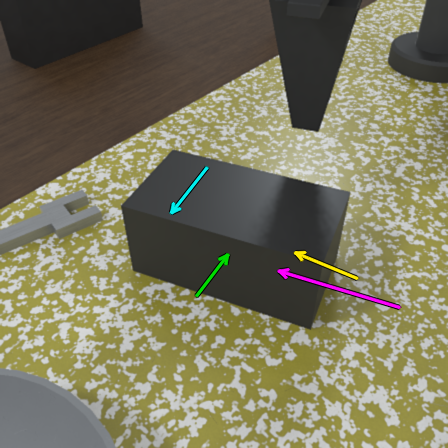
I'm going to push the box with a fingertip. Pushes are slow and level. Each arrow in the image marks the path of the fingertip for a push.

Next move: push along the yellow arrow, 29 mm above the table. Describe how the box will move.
It slides along with almost no turn.

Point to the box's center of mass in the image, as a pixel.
(236, 233)
